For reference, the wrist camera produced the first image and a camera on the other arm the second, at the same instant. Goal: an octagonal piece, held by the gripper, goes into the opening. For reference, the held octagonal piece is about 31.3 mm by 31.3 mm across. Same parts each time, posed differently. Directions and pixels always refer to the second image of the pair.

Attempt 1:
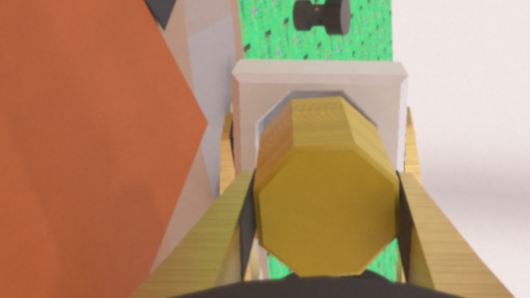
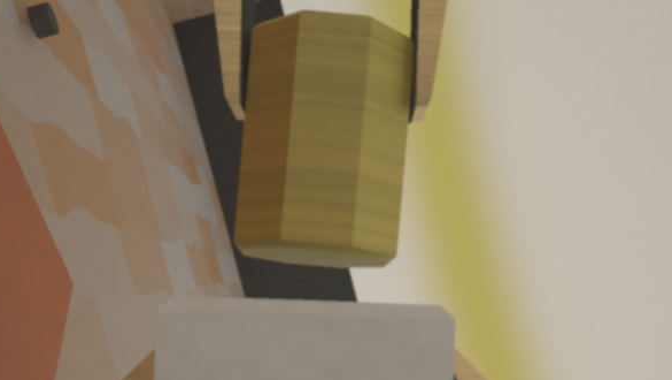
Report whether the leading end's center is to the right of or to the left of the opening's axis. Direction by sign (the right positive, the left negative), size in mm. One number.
1

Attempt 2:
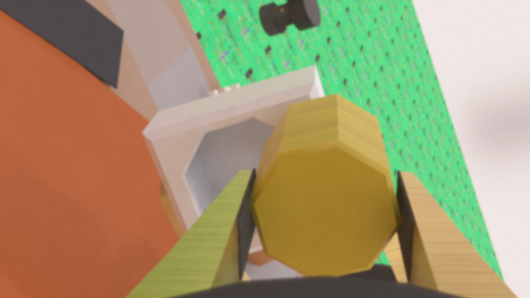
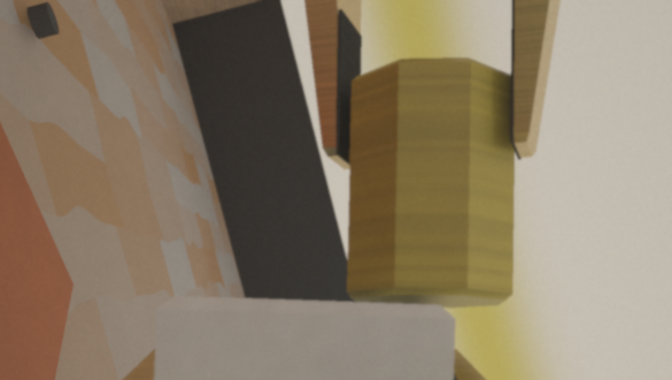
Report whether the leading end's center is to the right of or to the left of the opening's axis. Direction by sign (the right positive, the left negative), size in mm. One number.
24

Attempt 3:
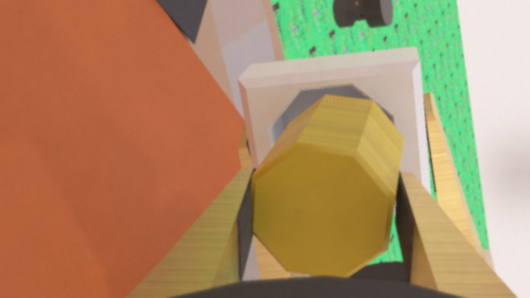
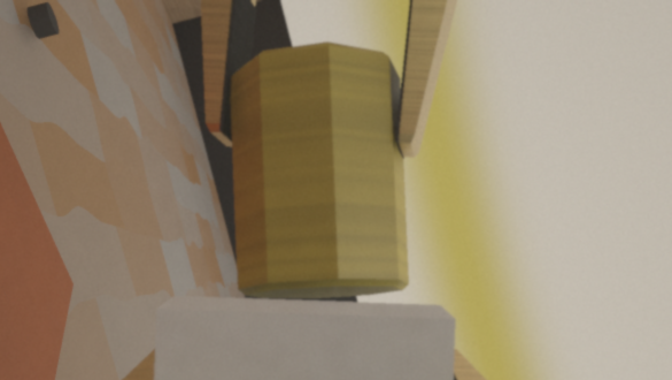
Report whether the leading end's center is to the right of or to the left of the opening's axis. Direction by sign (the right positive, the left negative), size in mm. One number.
3

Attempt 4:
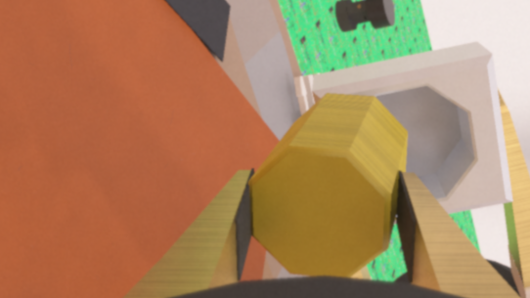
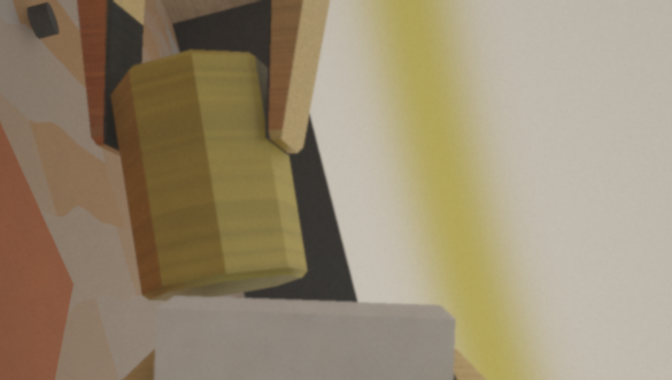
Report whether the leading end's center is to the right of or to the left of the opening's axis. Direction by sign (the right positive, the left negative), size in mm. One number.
-16
